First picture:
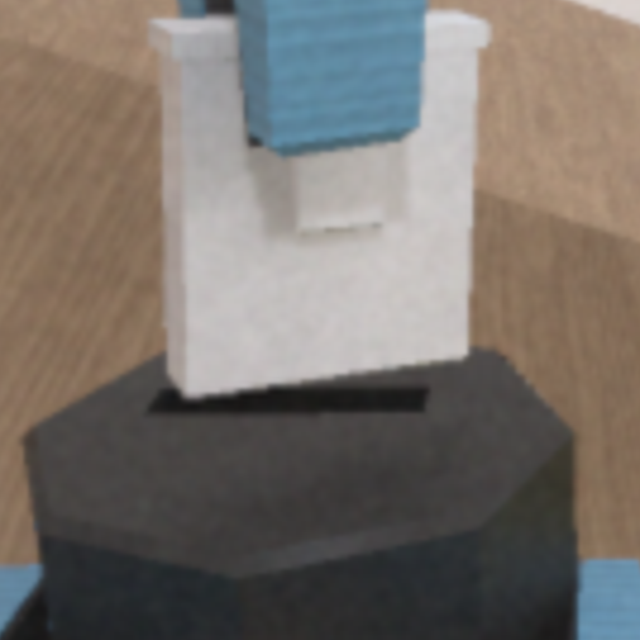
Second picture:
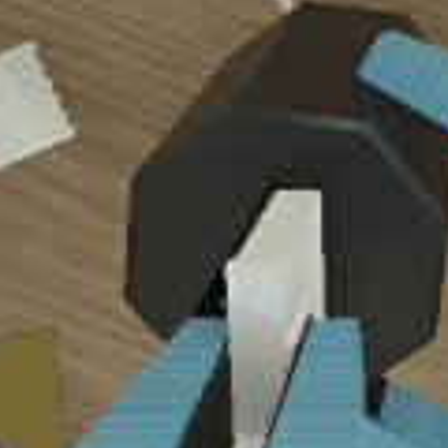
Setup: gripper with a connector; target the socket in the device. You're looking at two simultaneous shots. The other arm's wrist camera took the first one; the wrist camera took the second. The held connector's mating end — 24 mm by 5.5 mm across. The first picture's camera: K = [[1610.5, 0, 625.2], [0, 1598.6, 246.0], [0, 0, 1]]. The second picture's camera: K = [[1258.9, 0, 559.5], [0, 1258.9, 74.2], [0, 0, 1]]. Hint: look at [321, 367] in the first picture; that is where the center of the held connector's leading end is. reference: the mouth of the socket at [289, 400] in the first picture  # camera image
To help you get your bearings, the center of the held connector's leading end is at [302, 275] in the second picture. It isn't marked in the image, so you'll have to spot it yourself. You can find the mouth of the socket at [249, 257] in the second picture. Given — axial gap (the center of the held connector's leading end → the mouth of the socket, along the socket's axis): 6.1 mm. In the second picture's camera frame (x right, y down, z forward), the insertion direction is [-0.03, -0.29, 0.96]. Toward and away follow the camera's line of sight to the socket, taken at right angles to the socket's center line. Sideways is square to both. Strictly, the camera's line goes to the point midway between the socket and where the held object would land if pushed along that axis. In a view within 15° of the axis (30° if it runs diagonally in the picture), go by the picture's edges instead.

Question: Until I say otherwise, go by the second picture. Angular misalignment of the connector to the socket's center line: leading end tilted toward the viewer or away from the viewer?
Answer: away
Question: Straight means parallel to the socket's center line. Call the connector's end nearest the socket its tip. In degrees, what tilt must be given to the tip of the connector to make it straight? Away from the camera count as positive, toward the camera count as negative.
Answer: -4°
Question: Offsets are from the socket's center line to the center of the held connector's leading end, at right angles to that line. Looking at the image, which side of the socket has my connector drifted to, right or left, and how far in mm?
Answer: Right, 7.4 mm
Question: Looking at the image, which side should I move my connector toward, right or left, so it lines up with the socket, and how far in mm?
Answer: Left, 7.4 mm
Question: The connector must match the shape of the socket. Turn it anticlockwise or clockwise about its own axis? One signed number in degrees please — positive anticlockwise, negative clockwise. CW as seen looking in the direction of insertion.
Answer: -30
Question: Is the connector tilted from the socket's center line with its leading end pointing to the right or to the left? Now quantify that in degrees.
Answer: 2° right
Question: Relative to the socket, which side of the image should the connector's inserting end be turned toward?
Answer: Left
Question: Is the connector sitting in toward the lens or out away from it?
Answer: in
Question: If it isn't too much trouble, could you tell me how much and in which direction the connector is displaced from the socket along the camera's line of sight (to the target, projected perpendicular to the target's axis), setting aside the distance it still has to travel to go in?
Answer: 3.4 mm toward the camera
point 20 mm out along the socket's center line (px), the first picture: [272, 184]
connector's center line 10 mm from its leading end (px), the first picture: [322, 253]
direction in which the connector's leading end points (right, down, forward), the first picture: [-0.06, 0.95, 0.29]
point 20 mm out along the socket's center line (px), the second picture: [216, 328]
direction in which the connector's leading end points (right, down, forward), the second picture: [-0.03, -0.22, 0.98]
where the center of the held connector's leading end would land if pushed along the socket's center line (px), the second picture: [309, 256]
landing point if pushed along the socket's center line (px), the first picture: [326, 433]
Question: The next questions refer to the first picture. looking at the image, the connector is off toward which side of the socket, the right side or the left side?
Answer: the right side
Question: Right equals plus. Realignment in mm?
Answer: -2.8 mm
